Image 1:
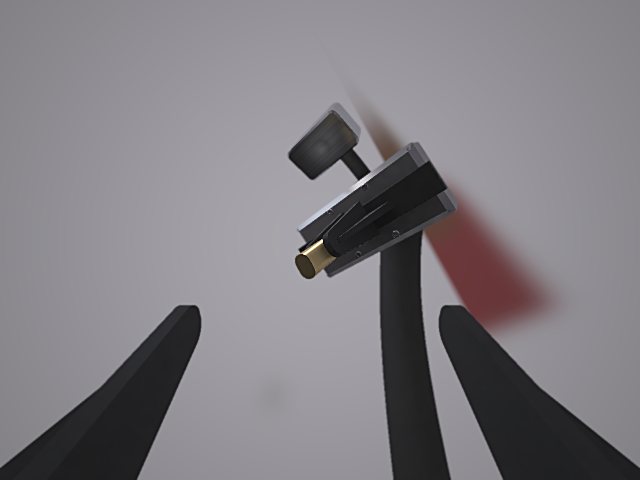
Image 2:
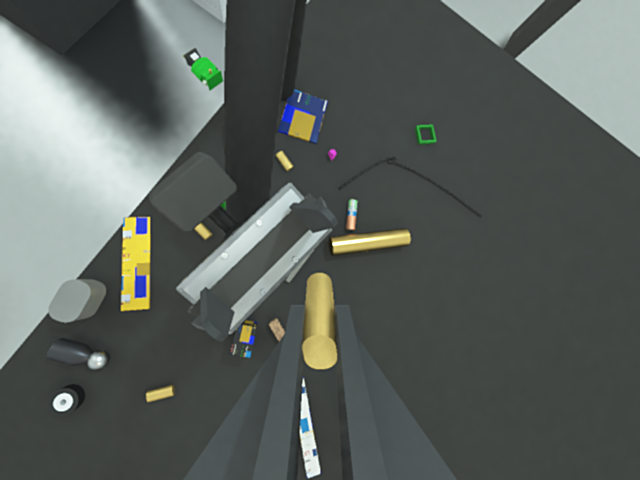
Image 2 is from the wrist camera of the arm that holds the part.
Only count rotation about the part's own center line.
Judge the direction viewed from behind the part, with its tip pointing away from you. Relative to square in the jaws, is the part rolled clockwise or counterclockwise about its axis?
counterclockwise
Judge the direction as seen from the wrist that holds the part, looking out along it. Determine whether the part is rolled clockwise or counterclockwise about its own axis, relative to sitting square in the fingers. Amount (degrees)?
counterclockwise, 7 deg
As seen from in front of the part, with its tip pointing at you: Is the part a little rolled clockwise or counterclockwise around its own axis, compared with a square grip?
clockwise
